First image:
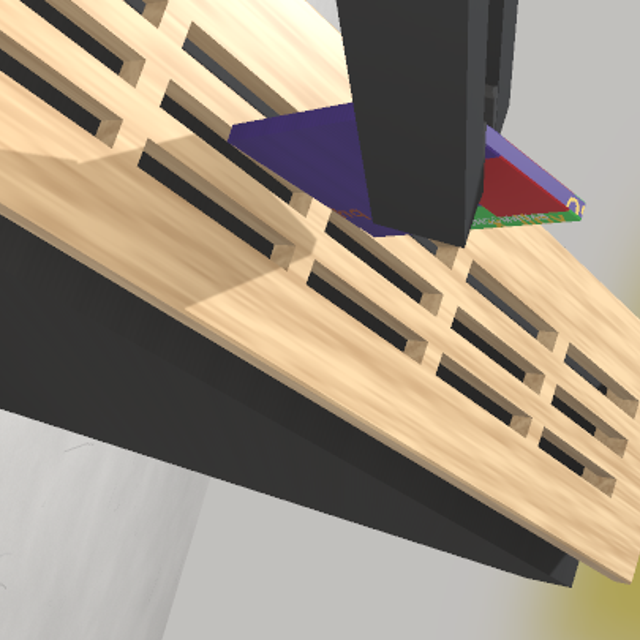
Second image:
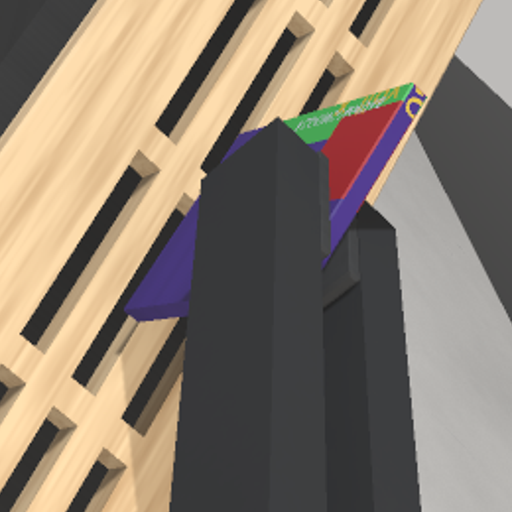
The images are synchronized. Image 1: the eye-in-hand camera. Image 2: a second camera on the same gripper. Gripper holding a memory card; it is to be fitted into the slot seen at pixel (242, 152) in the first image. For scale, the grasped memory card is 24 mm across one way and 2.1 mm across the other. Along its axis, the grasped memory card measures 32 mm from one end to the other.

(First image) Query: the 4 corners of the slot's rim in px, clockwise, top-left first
(170, 78), (314, 192), (305, 218), (159, 106)

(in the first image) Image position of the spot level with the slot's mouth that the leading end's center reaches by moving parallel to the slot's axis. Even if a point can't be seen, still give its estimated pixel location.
(287, 184)

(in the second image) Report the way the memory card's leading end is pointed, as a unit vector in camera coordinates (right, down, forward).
[-0.54, 0.09, 0.84]

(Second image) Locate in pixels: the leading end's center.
(189, 226)

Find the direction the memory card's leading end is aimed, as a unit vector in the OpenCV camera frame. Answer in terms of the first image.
[-0.69, -0.06, 0.72]

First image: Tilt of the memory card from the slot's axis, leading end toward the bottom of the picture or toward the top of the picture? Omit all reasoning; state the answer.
down

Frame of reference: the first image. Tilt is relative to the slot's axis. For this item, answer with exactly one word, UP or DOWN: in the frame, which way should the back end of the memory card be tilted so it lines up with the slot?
DOWN

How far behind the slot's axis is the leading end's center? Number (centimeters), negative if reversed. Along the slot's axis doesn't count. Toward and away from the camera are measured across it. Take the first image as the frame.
0.7

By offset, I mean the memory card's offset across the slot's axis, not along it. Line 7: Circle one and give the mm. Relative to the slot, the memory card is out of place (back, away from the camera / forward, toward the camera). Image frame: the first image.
Back, away from the camera, 7 mm

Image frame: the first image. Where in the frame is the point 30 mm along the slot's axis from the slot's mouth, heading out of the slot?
(454, 147)

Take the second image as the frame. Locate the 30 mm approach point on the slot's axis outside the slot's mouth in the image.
(318, 237)

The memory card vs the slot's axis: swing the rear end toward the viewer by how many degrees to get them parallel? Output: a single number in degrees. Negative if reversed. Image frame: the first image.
-6

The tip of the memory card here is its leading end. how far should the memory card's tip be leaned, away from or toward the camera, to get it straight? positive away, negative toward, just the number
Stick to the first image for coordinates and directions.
-6°

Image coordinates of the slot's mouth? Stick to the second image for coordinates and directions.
(141, 291)

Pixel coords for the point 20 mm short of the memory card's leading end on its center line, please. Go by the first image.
(429, 168)

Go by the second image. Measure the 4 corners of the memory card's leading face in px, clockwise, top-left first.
(238, 134), (252, 146), (137, 322), (122, 310)

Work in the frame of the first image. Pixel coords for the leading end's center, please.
(305, 184)

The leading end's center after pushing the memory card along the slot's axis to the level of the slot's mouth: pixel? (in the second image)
(173, 231)

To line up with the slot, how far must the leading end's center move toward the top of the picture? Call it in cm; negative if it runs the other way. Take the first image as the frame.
0.4

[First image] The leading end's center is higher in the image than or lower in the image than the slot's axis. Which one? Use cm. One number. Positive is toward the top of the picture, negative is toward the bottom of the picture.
-0.4
